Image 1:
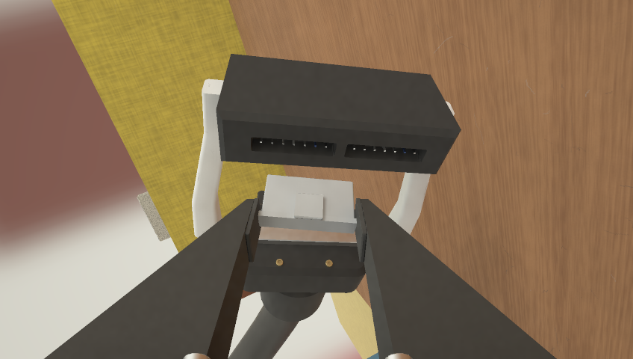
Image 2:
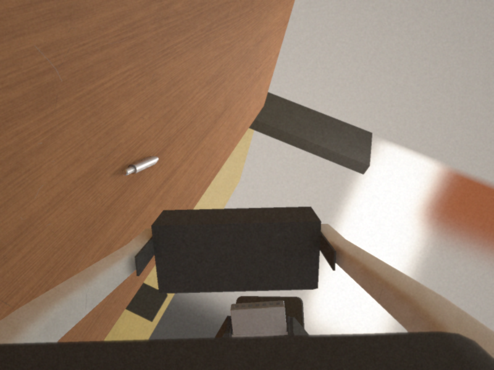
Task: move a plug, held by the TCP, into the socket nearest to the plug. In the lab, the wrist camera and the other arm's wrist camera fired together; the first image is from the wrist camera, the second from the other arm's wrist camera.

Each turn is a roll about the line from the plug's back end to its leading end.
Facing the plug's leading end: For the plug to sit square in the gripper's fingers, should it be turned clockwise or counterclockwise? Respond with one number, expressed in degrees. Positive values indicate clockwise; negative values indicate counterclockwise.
5
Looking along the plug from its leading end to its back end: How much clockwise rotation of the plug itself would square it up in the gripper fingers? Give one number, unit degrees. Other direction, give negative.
5
